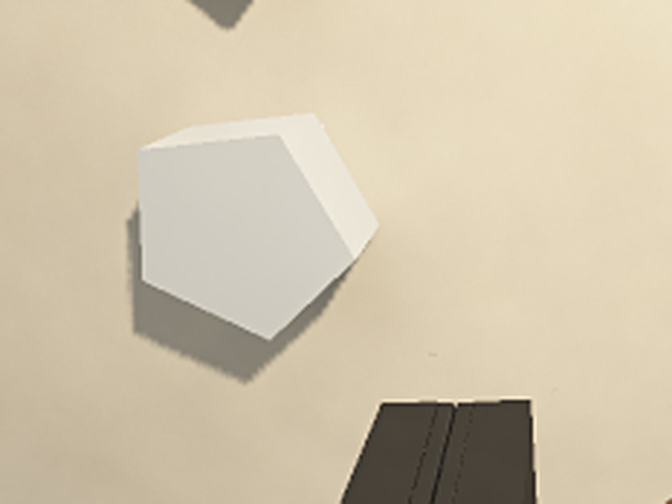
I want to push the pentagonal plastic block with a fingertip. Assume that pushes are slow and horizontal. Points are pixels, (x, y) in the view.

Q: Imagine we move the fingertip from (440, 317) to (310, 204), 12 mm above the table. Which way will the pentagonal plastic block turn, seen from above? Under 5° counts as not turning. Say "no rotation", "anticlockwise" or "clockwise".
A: anticlockwise
